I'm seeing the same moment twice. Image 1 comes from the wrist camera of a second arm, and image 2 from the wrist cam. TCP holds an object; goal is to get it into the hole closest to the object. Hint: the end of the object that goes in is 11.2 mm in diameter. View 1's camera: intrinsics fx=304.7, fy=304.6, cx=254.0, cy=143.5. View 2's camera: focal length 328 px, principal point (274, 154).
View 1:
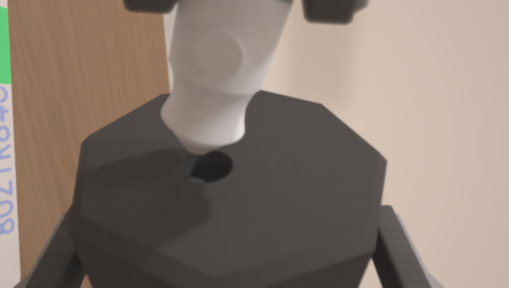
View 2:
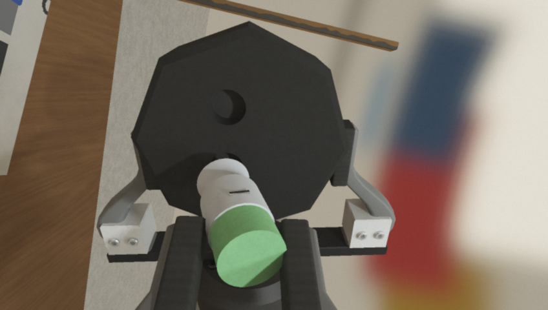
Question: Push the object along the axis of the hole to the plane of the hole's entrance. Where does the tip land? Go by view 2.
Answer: (220, 166)
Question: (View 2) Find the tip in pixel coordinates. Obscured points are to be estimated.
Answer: (219, 171)
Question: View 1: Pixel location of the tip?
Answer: (196, 146)
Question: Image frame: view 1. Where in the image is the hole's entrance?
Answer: (205, 164)
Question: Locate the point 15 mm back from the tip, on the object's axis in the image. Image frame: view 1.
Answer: (214, 80)
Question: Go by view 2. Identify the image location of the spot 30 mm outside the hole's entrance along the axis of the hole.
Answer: (217, 222)
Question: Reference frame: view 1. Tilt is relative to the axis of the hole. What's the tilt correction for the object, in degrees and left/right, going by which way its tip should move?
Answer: 14.9° right
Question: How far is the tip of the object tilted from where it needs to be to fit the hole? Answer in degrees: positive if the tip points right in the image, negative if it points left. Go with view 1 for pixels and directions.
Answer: -14.9°
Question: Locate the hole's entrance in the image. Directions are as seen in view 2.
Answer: (226, 168)
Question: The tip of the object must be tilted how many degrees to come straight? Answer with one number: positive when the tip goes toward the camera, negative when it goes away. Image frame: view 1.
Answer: +3.1°
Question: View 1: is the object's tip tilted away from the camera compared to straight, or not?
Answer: yes
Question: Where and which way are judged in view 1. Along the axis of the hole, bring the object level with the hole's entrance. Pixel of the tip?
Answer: (197, 162)
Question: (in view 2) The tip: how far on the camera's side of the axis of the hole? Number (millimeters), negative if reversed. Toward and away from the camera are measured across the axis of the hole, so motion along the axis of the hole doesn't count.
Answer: 0
